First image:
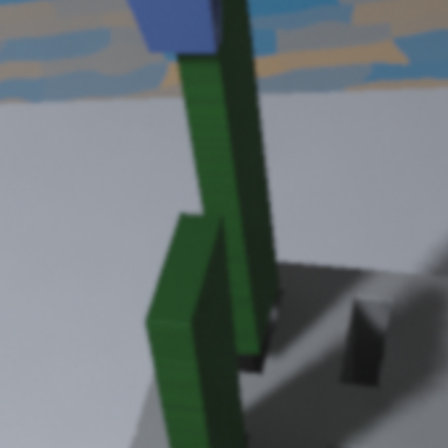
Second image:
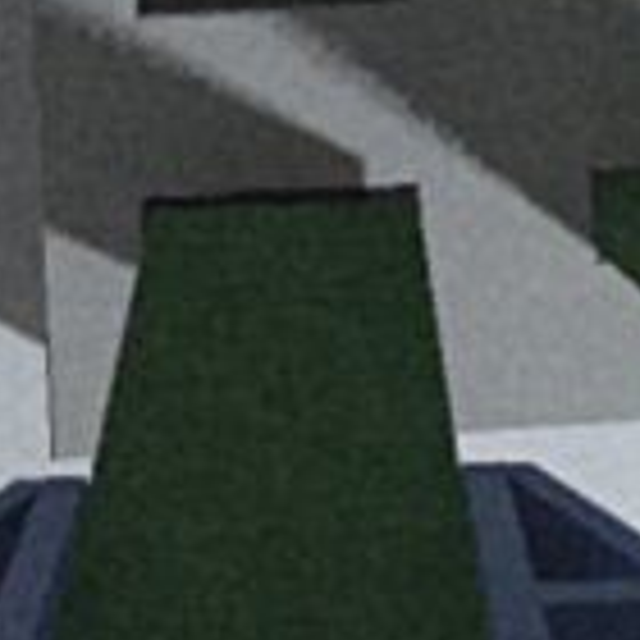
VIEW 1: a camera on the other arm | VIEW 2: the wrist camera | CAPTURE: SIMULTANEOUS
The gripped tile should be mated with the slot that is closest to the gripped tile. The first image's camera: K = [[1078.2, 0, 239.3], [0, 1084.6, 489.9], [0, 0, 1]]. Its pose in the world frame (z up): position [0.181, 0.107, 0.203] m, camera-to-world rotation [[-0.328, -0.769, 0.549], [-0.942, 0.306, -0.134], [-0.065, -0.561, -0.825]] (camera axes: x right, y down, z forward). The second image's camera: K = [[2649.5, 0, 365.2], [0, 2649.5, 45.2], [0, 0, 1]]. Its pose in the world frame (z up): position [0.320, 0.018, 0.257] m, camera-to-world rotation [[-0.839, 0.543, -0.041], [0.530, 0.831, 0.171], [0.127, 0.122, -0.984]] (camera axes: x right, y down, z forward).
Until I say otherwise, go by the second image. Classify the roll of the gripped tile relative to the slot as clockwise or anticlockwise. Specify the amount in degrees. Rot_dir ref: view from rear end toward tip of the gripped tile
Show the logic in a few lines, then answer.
Across its tip, its midline runs from [152, 247] to [420, 239]
Matched to the slot, that would run from [152, 247] to [420, 239]
So it's rolled about 0°
So: 0°
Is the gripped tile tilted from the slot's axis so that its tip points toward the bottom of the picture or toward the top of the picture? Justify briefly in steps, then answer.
Tip at [286, 243]
50 mm back along its center line: [279, 458]
If it were straight, that would be at [362, 397]
The difference has a component of 60.1 px toward the bottom of the picture
At about 15.29 px/mm, that's 60.1 / 15.29 = 3.9 mm
Its rear end leans asin(3.9 / 50) = 4° that way, so its tip points toward the top of the picture
So: up
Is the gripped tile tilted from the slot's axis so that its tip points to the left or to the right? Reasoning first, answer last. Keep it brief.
Tip at [286, 243]
50 mm back along its center line: [279, 458]
If it were straight, that would be at [362, 397]
The difference has a component of 82.9 px to the left
At about 15.6 px/mm, that's 82.9 / 15.6 = 5.3 mm
Its rear end leans asin(5.3 / 50) = 6° that way, so its tip points to the right
So: right
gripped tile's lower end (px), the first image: [253, 317]
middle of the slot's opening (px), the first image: [254, 328]
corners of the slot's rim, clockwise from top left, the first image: [247, 286], [282, 289], [262, 373], [225, 369]
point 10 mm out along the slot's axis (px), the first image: [251, 293]
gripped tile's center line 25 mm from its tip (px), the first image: [239, 211]
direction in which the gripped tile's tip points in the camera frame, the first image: [0.12, 0.65, 0.75]
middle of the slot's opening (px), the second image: [282, 235]
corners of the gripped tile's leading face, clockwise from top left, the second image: [150, 208], [419, 199], [421, 278], [153, 286]
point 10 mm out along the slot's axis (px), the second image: [294, 259]
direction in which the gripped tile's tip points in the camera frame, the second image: [-0.02, -0.20, 0.98]
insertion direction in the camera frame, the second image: [-0.13, -0.12, 0.98]
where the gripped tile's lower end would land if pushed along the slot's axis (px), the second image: [282, 235]
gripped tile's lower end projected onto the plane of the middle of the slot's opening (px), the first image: [254, 328]
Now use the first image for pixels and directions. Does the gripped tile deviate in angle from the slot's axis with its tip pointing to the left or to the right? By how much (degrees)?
3° right
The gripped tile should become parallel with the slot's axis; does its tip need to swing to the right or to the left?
left
